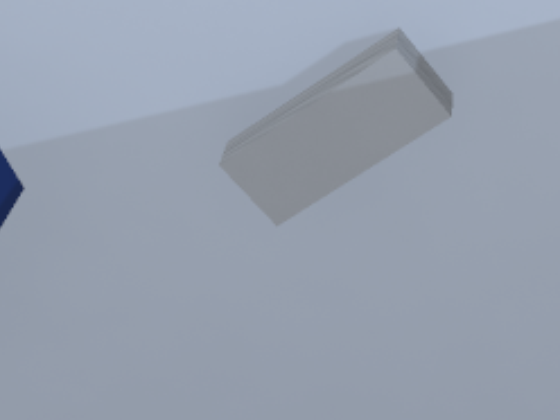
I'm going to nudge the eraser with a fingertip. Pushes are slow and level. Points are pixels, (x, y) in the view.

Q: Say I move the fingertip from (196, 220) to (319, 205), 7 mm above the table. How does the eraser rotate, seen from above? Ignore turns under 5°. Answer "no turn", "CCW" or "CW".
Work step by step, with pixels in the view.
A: In the view, it goes mostly right.
The center of mass is at (336, 129).
The push's line passes below the center of mass.
Pushing right, below the center of mass, turns it counterclockwise.
Answer: CCW
